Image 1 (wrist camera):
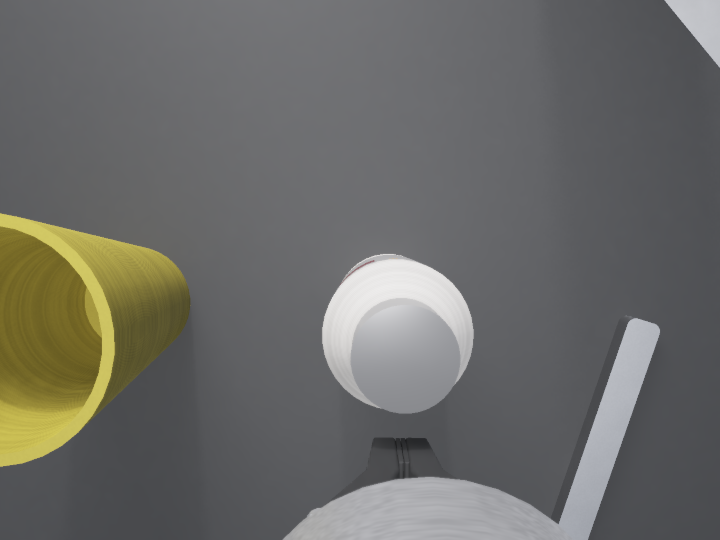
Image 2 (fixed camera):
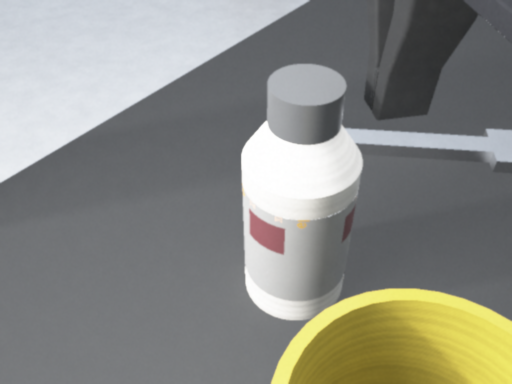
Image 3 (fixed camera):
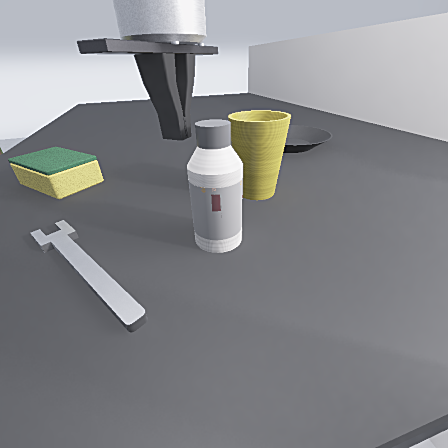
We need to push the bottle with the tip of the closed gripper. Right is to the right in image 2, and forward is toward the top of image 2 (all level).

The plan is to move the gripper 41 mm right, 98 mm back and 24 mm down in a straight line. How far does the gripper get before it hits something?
All the way
